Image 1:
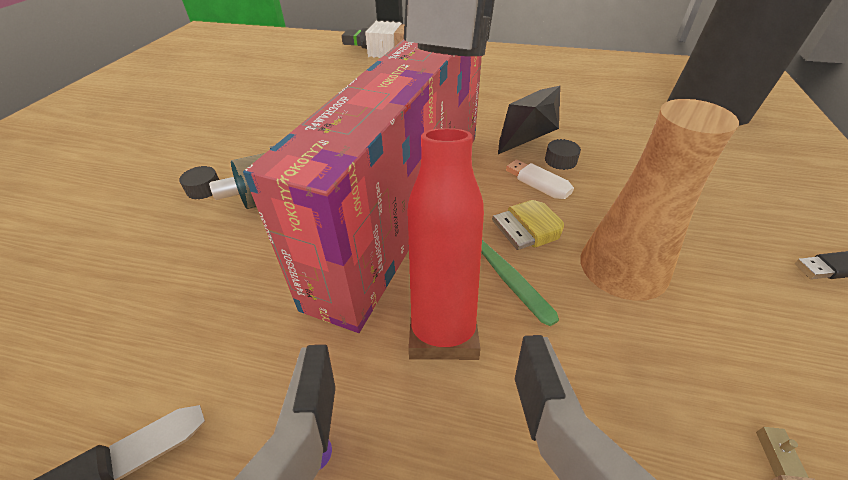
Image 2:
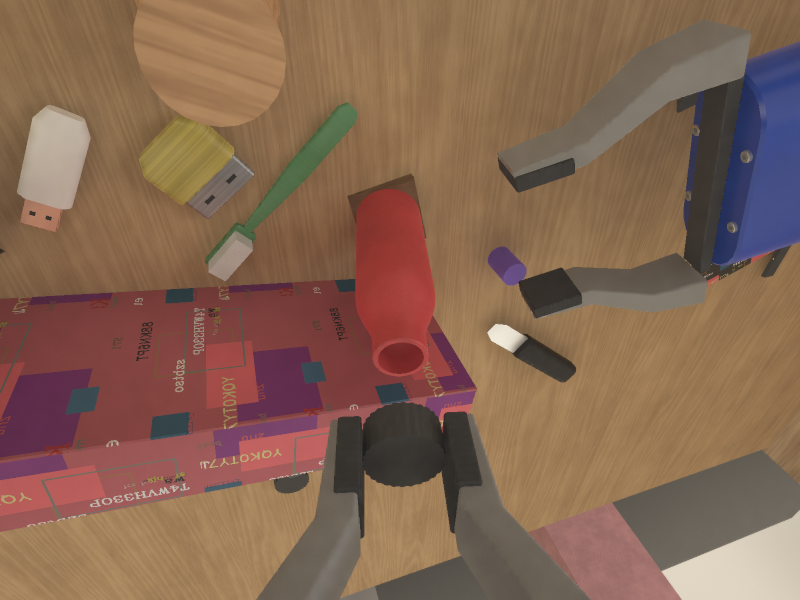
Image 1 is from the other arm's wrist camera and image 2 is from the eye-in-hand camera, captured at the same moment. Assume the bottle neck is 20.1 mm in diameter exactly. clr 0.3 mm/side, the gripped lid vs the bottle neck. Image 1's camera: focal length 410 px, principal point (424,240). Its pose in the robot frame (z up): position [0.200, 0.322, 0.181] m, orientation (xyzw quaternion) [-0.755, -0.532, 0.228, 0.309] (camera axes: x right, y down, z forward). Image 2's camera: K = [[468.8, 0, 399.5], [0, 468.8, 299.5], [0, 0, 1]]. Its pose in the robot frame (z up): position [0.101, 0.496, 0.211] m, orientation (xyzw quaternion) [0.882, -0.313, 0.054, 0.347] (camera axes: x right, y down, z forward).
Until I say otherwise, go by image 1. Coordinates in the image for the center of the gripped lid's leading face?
(451,51)
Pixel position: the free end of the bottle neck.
(446,134)
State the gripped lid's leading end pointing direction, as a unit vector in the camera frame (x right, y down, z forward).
[-0.09, 0.85, 0.51]
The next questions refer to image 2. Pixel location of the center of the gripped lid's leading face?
(401,429)
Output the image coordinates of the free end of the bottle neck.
(400,358)
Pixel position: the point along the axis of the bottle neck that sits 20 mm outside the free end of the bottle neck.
(405,404)
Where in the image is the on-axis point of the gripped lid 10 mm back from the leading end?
(403,457)
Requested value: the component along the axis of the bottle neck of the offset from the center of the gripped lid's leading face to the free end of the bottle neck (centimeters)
2.96
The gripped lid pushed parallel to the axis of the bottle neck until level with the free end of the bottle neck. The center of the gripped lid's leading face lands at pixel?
(396,357)
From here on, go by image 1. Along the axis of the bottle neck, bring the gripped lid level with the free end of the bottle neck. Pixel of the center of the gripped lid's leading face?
(449,133)
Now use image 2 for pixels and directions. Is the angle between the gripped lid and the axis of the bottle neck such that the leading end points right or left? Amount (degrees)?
0.0°
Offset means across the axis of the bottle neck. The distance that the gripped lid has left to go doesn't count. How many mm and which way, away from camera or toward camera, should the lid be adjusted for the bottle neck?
0.8 mm away from the camera.
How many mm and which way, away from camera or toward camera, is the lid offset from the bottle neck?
0.8 mm toward the camera.
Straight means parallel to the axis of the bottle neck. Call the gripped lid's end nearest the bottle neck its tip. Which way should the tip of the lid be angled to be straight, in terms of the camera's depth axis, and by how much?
Toward the camera, 5.9°
